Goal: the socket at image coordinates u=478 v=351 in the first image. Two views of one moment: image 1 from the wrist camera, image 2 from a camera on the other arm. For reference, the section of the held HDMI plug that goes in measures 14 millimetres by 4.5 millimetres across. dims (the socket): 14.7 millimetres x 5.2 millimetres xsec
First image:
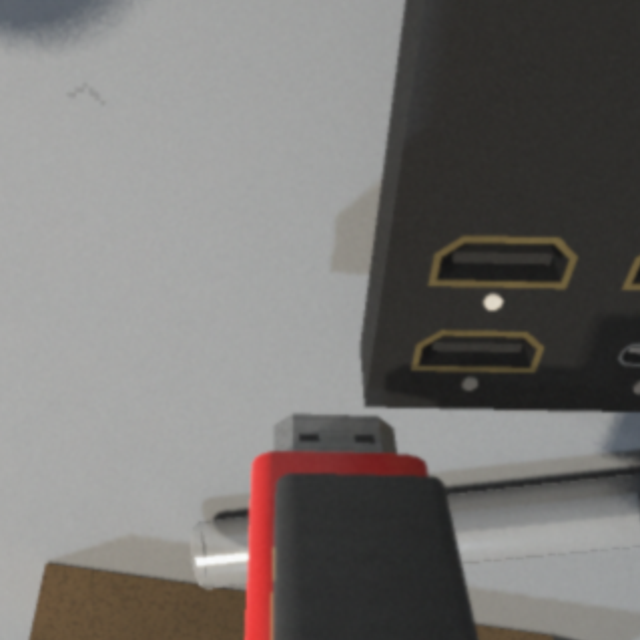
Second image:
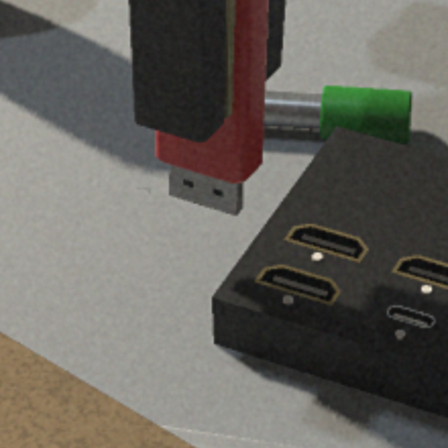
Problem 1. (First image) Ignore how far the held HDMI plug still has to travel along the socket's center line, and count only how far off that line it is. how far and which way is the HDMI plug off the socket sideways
18.4 mm left
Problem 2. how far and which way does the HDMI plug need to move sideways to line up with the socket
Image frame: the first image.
18.4 mm right
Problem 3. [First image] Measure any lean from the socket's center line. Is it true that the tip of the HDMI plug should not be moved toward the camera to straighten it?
No
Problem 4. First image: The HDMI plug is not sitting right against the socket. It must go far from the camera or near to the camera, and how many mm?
Far from the camera, by 4.6 mm.
